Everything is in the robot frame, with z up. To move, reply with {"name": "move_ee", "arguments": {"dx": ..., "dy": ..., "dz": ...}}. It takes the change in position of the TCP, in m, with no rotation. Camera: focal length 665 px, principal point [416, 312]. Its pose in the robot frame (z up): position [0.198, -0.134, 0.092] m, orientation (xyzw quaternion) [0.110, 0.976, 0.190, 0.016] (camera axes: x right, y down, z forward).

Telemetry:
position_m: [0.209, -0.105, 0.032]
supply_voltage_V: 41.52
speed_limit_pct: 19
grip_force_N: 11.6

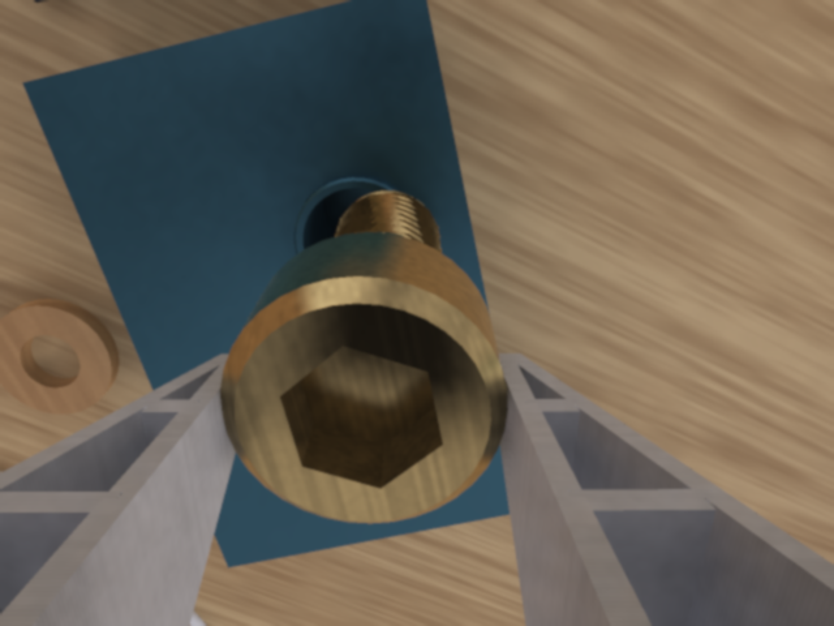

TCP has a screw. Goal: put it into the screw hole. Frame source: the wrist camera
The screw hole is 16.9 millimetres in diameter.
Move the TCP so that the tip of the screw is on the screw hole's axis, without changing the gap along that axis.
{"name": "move_ee", "arguments": {"dx": 0.005, "dy": 0.000, "dz": 0.000}}
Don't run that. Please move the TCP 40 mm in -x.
{"name": "move_ee", "arguments": {"dx": -0.040, "dy": 0.000, "dz": 0.000}}
